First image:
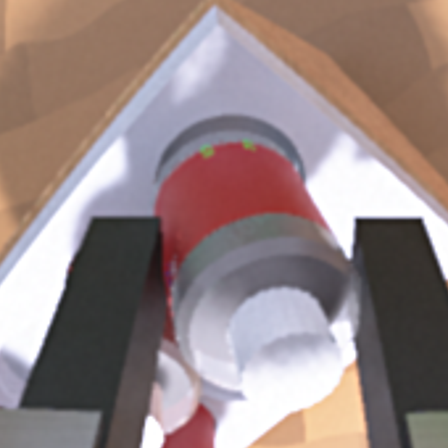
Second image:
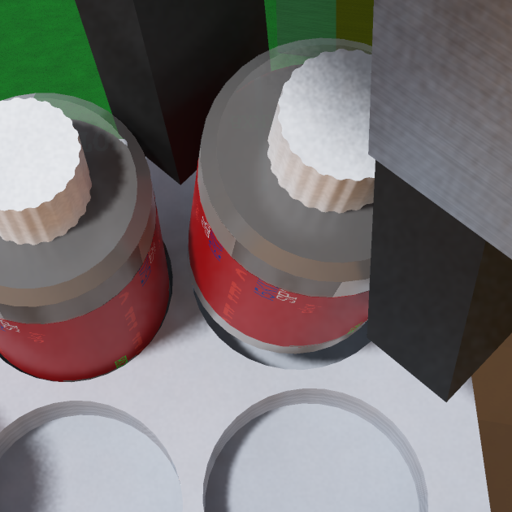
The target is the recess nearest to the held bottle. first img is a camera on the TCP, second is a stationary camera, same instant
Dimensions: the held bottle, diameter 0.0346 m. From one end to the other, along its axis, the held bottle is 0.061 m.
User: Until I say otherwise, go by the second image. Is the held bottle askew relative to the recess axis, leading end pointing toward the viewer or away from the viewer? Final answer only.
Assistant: Away

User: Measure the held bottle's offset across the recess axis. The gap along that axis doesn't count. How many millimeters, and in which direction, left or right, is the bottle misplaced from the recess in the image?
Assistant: 2 mm, left

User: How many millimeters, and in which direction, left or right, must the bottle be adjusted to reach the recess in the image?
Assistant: 2 mm, right

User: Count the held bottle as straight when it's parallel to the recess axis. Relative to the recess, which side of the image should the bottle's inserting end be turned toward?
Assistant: Right

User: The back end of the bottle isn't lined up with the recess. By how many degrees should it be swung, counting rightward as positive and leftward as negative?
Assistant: -5.6°
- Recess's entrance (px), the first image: (230, 184)
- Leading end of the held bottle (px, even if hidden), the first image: (225, 195)
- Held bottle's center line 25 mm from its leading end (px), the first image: (246, 252)
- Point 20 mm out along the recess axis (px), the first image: (236, 227)
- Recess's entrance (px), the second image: (294, 269)
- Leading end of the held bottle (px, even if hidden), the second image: (287, 257)
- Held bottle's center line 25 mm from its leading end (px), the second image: (307, 210)
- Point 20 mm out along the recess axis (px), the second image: (299, 224)
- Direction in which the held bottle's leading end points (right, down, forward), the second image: [0.00, 0.28, 0.96]
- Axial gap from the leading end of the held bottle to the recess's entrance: 4 mm
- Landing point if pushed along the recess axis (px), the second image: (286, 266)
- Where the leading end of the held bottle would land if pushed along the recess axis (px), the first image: (224, 187)

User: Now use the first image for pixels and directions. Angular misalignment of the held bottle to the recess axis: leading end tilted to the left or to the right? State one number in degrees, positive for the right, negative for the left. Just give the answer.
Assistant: -7.1

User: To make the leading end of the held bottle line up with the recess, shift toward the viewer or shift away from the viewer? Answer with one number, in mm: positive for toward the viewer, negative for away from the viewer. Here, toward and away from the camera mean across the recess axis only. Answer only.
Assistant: 0
